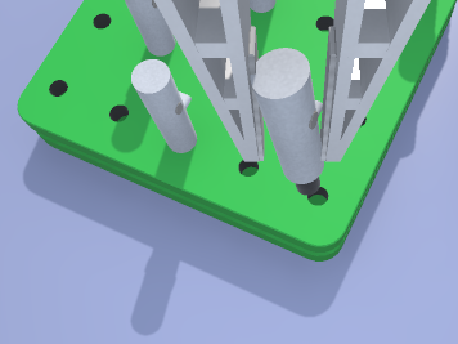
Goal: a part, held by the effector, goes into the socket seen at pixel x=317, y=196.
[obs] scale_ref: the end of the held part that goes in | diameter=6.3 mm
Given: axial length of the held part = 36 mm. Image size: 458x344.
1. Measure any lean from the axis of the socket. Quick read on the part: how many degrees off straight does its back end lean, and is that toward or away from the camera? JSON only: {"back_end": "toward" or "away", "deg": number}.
{"back_end": "away", "deg": 2.2}
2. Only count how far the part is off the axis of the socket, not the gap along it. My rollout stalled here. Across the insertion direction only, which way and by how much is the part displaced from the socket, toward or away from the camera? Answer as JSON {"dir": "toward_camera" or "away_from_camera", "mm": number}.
{"dir": "toward_camera", "mm": 8.9}
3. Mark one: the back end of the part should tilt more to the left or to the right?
right
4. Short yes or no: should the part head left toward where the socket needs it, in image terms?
No
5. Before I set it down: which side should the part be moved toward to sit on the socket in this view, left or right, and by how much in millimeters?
Right, 2.8 millimeters
